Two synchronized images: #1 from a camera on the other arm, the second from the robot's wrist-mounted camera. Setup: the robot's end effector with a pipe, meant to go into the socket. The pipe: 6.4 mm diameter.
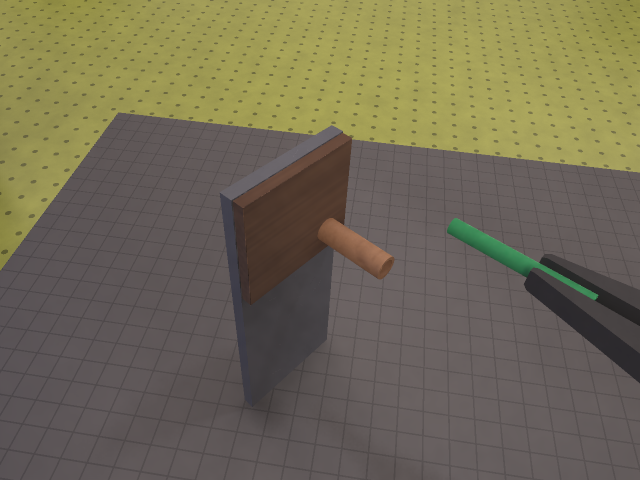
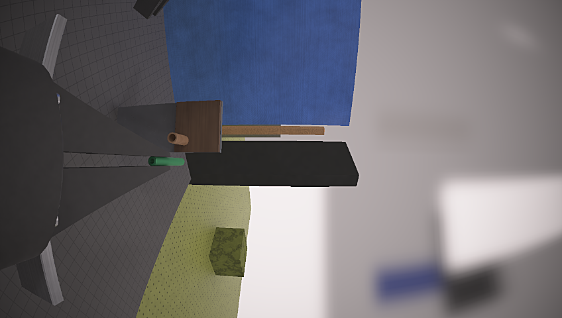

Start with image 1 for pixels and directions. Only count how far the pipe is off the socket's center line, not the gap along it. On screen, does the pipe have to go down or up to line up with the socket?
Down
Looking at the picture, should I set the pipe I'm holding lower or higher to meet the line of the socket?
lower
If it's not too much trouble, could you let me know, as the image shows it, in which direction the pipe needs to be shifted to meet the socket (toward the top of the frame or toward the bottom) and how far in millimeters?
Toward the bottom of the frame, 26.2 mm
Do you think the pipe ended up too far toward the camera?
No
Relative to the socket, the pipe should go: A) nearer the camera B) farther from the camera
A
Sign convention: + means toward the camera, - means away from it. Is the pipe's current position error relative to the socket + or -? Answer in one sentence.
The error is -.
